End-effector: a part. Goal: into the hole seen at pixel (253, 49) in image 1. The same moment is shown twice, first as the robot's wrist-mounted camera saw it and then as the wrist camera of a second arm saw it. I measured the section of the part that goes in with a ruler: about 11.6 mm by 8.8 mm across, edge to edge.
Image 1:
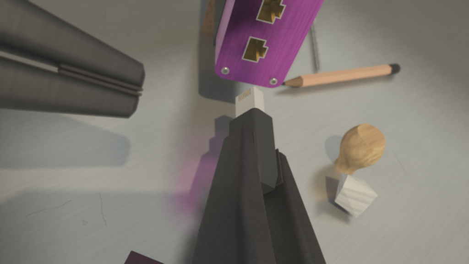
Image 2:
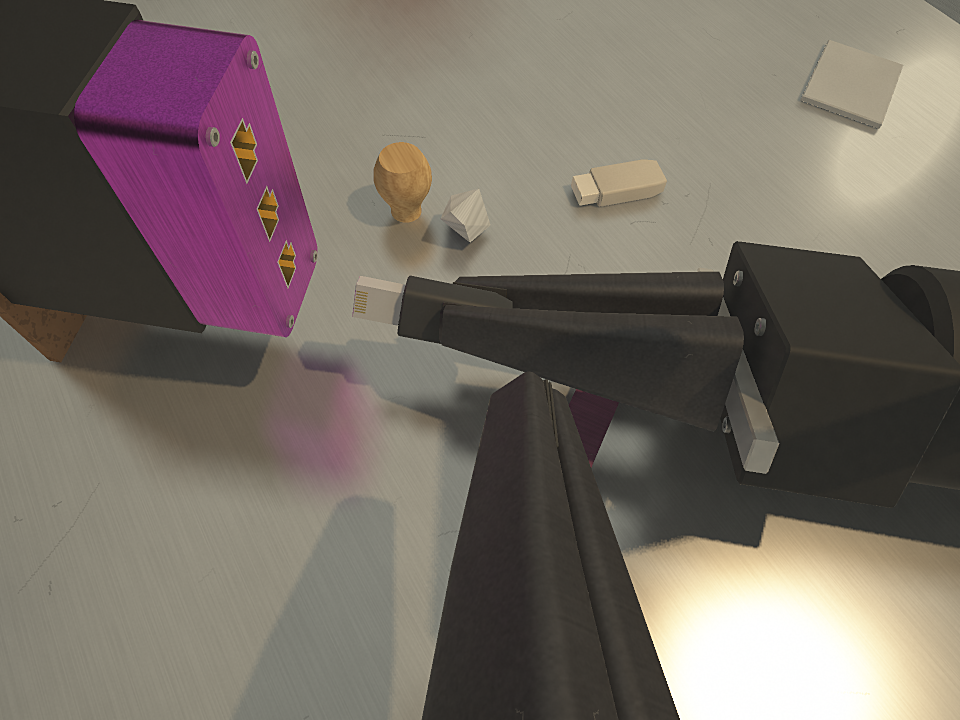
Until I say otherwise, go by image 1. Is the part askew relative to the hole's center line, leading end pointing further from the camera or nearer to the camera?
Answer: Nearer
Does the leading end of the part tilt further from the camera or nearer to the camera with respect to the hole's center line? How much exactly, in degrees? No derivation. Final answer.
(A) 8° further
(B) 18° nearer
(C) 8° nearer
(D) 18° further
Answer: C
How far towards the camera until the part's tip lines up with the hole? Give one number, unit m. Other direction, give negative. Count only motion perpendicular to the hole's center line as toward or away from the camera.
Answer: 0.0114
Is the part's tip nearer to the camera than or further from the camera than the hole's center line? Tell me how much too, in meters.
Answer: Further, 0.0114 m
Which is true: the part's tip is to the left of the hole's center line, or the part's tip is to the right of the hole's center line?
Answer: Left
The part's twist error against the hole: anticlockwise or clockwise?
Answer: The twist error is clockwise.
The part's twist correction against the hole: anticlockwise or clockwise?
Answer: The twist correction is anticlockwise.
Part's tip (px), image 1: [249, 94]
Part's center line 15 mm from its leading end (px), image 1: [250, 120]
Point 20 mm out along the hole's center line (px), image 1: [256, 75]
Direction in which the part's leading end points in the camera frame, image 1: [-0.02, -0.83, 0.56]
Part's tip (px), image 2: [355, 296]
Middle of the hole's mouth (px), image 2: [287, 265]
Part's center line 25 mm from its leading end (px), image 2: [433, 311]
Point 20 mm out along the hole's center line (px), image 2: [351, 274]
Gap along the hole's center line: 0.0194 m
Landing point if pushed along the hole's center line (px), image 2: [296, 287]
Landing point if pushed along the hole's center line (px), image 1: [247, 69]
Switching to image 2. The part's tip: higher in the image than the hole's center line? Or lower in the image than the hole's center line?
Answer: Lower
